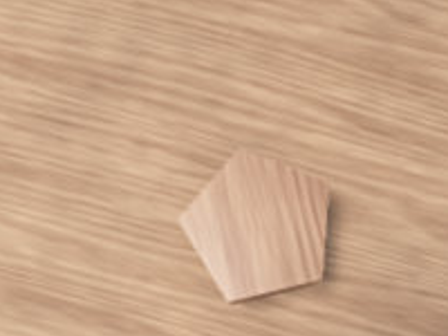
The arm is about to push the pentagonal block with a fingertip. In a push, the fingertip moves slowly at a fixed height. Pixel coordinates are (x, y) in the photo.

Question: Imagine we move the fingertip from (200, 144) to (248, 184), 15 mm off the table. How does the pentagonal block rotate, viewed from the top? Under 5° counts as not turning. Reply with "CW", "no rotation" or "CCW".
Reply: CW
